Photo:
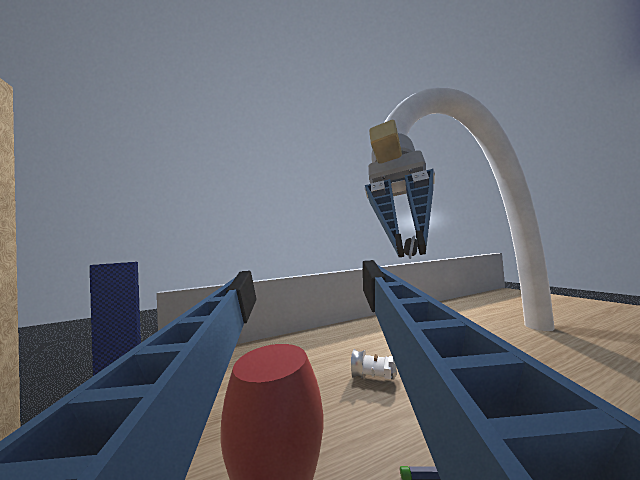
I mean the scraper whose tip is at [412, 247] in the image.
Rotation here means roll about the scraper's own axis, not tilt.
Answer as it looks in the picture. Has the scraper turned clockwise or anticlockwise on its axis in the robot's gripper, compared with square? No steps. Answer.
Clockwise
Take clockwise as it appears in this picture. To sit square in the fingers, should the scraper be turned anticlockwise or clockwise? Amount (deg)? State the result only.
Anticlockwise, 19°
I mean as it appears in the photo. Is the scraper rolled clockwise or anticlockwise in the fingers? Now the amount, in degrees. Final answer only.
Clockwise, 19°
